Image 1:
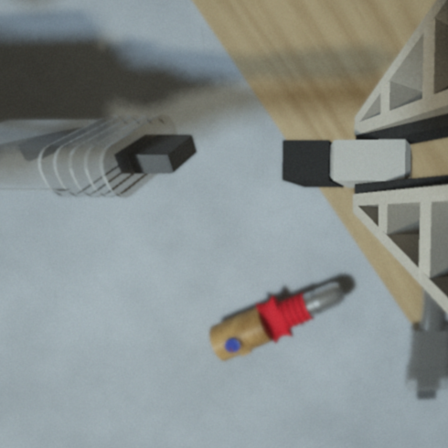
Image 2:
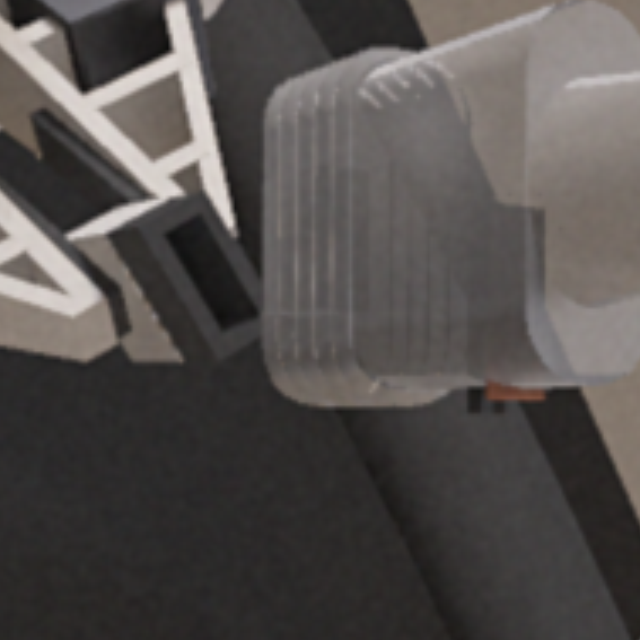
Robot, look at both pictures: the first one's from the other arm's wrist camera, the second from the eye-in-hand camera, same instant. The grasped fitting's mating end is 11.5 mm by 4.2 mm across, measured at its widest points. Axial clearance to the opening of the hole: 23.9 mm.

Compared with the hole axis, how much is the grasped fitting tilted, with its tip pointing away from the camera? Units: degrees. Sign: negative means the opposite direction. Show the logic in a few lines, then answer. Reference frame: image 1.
Tip at (183, 153)
30 mm back along its center line: (55, 153)
If it were straight, that would be at (58, 153)
The difference has a component of 2.9 px closer to the camera
At about 3.93 px/mm, that's 2.9 / 3.93 = 0.7 mm
Its back end leans asin(0.7 / 30) = 1° that way, so its tip points farther from the camera
Answer: 1

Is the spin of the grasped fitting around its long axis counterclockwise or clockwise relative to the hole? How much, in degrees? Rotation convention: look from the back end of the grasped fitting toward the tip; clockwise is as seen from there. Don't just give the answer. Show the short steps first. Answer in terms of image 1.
Across its tip, its midline runs from (180, 144) to (186, 161)
Matched to the hole, that would run from (183, 144) to (183, 162)
So it's rolled about 33° clockwise
Answer: clockwise, 33 deg

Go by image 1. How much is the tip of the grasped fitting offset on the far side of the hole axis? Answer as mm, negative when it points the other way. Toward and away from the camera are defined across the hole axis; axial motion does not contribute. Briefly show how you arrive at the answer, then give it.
Image 1: tip at (183, 153), hole at (294, 165)
Image 2: tip at (285, 249), hole at (213, 275)
Let g be the gap along the axis, d the offset away from image 1's camera, and s the offset downward in image 1
s ≈ -2.6 mm
In image 1 it looks 23.5 mm out along the axis: 0.95 g - 0.31 d = 23.5
In image 2 it looks -1.6 mm across the axis (down is positive): 0.97 d - 0.24 s = -1.6
Solving: g = 24.0 mm, d = -2.3 mm
Answer: -2.3
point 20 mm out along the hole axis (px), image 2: (301, 266)
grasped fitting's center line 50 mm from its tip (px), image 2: (625, 187)
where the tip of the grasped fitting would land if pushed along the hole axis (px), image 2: (179, 262)
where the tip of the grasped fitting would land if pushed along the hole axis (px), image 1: (290, 153)
